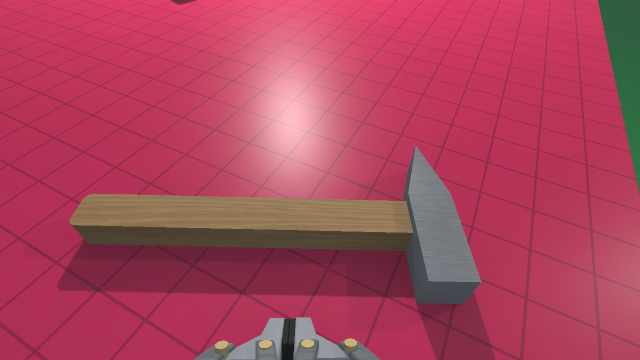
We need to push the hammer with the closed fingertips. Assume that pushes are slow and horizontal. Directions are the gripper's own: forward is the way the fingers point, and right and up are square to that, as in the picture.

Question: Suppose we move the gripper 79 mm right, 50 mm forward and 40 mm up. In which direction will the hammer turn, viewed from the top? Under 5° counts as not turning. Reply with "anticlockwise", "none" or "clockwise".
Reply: anticlockwise
